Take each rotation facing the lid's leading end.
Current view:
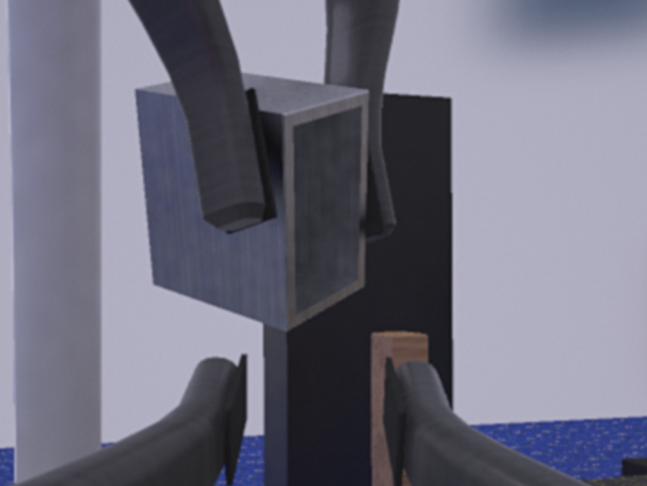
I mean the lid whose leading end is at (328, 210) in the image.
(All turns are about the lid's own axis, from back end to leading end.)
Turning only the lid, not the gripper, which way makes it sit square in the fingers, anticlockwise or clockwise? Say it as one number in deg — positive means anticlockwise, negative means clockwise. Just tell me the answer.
-20
